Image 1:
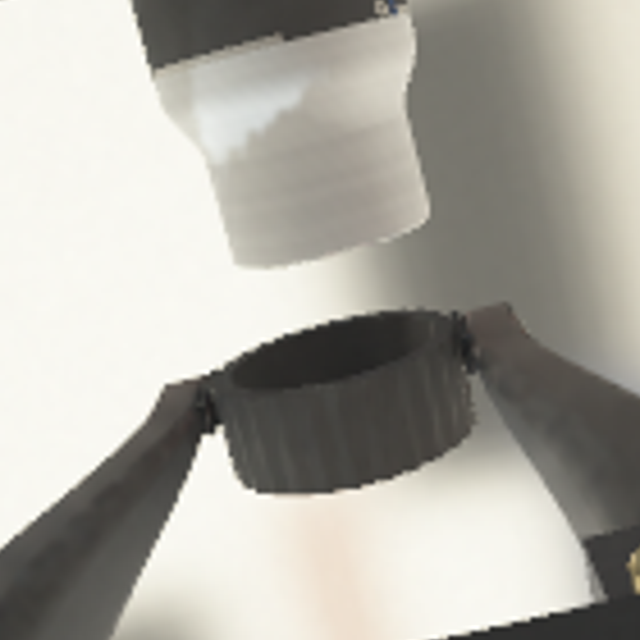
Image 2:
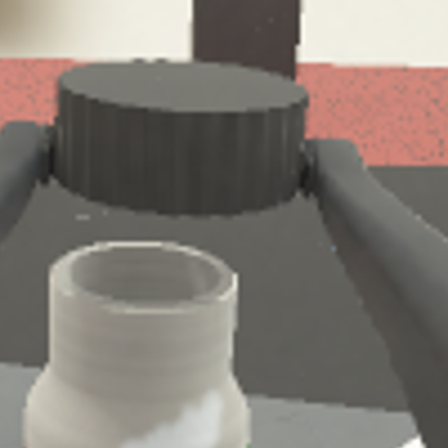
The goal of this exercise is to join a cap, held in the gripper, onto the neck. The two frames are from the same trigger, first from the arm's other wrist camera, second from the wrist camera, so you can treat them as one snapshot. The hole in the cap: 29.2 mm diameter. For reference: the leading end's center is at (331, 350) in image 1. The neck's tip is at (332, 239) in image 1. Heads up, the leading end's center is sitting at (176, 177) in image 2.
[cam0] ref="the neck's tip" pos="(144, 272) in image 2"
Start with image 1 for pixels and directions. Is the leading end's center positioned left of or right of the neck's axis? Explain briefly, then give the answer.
Leading end at (331, 350), neck at (332, 239)
Gap along the axis ≈ 14.9 mm
Pushed straight on, it lands at (304, 247)
Its miss has a component of 29.5 px left
Scale that way ≈ 7.44 px/mm
Offset = 29.5 / 7.44 = 4.0 mm
So: left

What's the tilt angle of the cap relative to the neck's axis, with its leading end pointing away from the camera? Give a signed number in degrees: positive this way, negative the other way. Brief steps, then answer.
Leading end at (331, 350)
10 mm back along its center line: (349, 418)
If it were straight, that would be at (349, 418)
The difference has a component of 0.2 px away from the camera
At about 2.17 px/mm, that's 0.2 / 2.17 = 0.1 mm
Its rear end leans asin(0.1 / 10) = 1° that way, so its leading end points towards the camera
So: -1
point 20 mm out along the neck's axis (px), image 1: (368, 378)
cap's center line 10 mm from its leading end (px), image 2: (181, 108)
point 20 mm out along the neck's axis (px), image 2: (150, 140)
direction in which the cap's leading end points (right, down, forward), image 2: [-0.05, 0.95, 0.30]
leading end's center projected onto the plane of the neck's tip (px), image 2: (171, 275)
